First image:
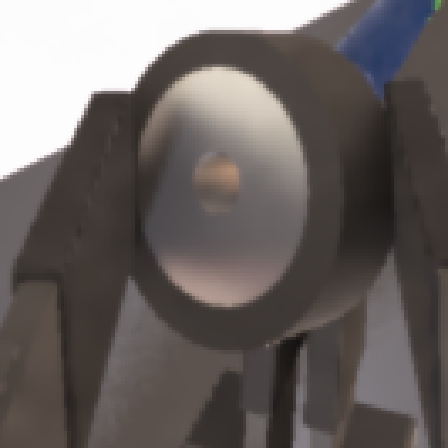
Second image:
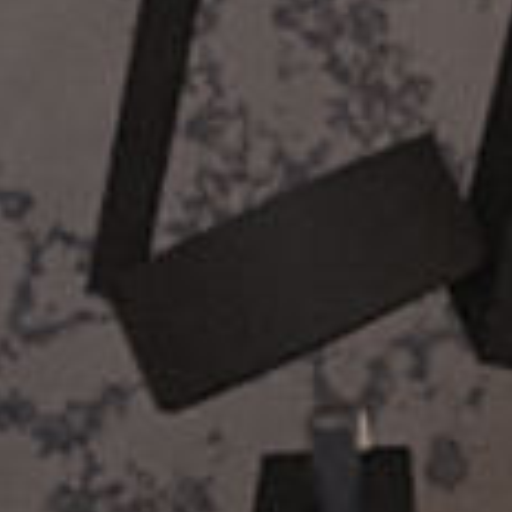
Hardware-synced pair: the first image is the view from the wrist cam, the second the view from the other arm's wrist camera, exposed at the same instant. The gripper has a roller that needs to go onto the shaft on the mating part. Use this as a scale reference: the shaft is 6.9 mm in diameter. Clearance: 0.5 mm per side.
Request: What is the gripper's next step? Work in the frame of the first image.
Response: Swing the roller's tail end 20.7 deg to the right and 12.0 deg toward the bottom of the picture, pivoting on its leading end. Then guide it straight on.
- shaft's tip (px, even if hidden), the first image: (298, 152)
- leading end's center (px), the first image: (282, 172)
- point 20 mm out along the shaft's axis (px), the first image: (260, 204)
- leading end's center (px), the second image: (327, 335)
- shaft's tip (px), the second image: (334, 409)
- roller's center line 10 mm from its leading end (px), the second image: (289, 252)
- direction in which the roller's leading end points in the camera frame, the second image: [0.43, 0.90, -0.11]
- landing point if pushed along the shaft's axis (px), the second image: (332, 409)
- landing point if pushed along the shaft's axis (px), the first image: (297, 152)
